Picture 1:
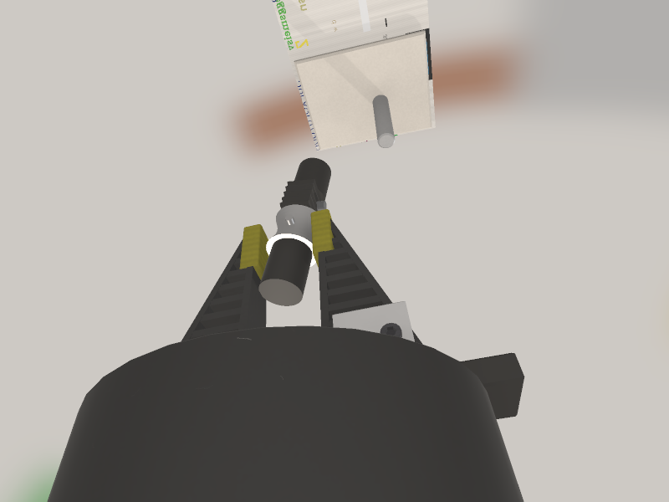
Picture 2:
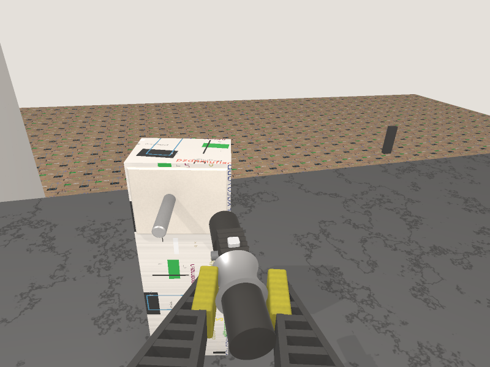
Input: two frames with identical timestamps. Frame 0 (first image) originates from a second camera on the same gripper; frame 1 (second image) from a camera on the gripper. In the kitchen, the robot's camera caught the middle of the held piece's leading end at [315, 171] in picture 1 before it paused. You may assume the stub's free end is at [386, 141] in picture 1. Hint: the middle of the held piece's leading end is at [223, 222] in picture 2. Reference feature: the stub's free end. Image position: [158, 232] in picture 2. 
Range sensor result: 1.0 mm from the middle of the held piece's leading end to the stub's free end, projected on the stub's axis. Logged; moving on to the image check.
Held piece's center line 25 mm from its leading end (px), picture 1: [301, 218]
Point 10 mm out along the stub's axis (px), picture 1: [389, 158]
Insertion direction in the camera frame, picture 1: [0.00, -0.73, 0.68]
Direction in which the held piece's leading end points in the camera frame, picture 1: [0.15, -0.74, 0.65]
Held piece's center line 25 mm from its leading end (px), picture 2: [233, 264]
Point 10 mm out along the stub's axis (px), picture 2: [153, 247]
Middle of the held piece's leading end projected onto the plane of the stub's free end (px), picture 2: [223, 221]
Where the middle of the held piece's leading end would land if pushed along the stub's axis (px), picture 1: [315, 169]

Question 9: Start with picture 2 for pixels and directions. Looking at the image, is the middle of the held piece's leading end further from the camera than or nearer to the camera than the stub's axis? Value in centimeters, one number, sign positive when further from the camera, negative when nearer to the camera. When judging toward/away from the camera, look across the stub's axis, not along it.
-1.07

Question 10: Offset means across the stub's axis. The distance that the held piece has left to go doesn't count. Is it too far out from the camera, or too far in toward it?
Too far in toward the camera, 10.7 mm.

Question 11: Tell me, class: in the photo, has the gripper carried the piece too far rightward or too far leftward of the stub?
It has carried it too far rightward.

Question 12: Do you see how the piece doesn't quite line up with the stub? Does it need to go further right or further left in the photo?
It needs to go further left.

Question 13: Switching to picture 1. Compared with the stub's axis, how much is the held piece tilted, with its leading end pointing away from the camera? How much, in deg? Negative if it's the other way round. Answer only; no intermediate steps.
-1

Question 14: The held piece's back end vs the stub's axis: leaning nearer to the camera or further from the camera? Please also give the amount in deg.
Further, 1 degree

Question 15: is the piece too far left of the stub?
yes
